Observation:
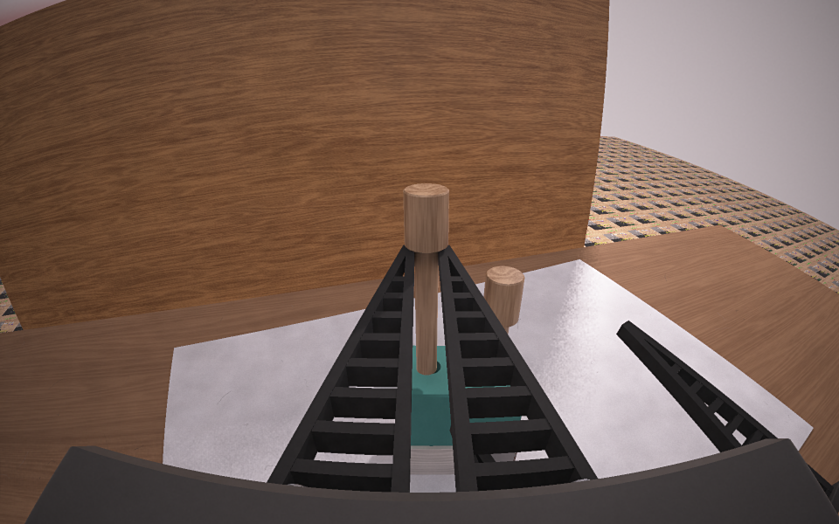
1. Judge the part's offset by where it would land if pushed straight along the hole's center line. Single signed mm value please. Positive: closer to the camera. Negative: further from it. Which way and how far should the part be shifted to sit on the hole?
-8.0
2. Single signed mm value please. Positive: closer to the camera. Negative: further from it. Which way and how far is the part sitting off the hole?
8.0
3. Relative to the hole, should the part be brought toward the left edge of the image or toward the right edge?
It should be brought toward the right edge.
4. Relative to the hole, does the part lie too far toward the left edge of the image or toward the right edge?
It lies too far toward the left edge.
